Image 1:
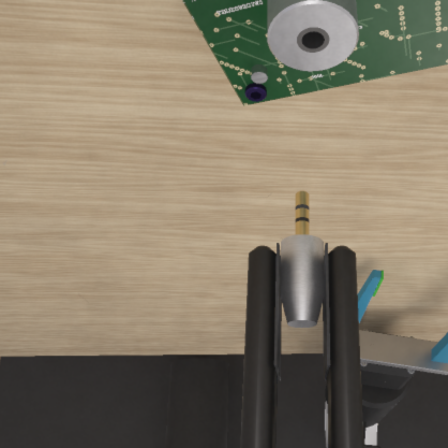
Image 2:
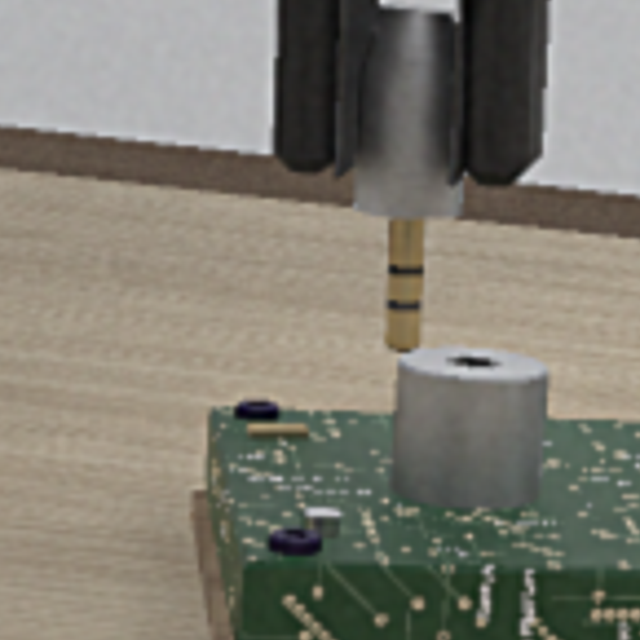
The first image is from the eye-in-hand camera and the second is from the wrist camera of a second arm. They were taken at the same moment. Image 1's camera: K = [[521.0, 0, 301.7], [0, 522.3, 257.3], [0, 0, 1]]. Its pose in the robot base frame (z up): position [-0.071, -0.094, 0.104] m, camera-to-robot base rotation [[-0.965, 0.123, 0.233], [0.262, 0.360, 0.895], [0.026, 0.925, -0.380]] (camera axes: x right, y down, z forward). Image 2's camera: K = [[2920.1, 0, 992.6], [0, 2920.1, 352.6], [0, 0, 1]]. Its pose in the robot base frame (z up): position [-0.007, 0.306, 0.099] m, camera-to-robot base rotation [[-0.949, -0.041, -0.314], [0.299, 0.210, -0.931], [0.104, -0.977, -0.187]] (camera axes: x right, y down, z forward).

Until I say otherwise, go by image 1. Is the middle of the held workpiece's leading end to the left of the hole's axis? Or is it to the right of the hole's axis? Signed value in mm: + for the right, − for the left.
-3.5

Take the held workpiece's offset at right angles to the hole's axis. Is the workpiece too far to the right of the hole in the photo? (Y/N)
N

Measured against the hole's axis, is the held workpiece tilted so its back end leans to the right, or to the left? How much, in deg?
Left, 1.5°

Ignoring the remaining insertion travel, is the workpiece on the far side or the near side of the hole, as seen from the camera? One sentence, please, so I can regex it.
It is on the far side.

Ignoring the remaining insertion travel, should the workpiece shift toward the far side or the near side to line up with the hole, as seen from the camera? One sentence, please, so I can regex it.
It should shift toward the near side.
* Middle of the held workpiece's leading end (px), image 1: (302, 192)
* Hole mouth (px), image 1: (313, 40)
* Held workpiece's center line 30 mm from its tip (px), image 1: (302, 306)
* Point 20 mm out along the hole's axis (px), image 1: (317, 129)
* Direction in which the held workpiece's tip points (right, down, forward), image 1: [0.00, -0.92, 0.38]
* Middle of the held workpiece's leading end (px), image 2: (402, 349)
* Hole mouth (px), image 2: (474, 362)
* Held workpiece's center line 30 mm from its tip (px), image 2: (414, 48)
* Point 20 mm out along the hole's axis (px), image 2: (486, 189)
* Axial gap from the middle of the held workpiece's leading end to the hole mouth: 9.3 mm
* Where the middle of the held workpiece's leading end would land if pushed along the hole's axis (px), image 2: (396, 440)
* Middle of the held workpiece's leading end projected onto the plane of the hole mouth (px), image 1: (301, 161)
